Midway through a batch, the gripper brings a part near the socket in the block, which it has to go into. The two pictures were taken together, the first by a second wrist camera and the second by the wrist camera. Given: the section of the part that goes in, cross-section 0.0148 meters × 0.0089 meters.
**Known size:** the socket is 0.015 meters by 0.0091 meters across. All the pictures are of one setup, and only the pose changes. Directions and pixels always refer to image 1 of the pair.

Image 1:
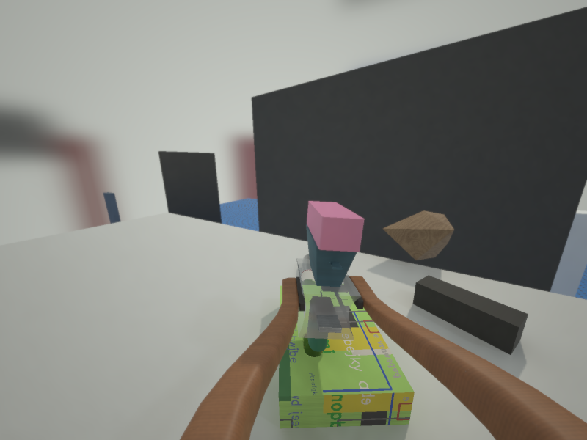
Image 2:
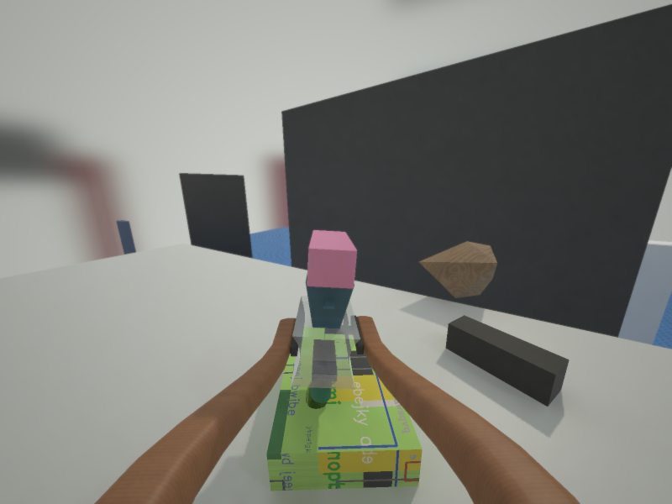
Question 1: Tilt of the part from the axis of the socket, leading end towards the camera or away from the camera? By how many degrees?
towards, 2°

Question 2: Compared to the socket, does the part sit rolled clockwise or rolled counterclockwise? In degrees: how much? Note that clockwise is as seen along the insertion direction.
0°

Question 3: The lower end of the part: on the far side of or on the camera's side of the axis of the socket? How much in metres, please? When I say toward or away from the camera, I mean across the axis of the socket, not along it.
camera's side, 0.0006 m
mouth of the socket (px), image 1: (312, 343)
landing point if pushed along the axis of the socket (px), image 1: (316, 344)
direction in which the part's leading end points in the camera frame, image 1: [-0.06, 0.97, 0.22]
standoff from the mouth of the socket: 0.0029 m

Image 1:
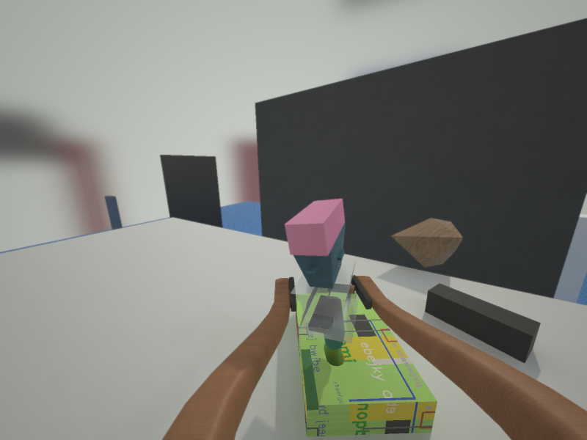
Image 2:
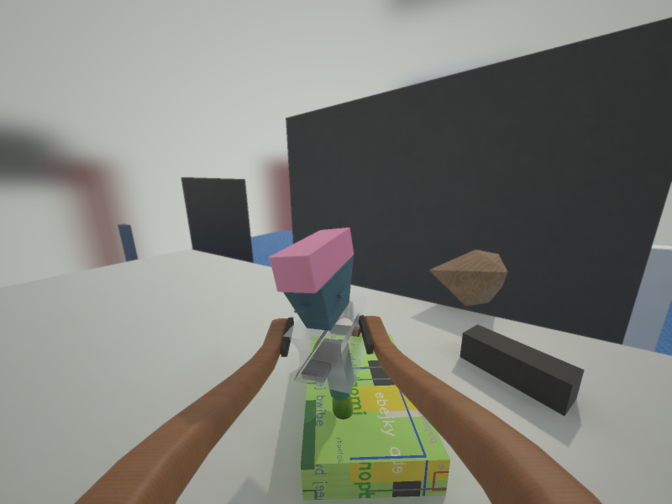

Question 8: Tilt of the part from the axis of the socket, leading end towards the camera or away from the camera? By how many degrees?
away, 3°

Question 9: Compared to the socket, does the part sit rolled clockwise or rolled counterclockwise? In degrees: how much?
clockwise, 25°

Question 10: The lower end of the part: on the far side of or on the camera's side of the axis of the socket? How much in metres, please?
camera's side, 0.0015 m
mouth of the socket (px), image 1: (333, 352)
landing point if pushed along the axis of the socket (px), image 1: (334, 355)
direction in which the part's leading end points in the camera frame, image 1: [0.17, 0.96, 0.24]
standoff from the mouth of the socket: 0.0107 m
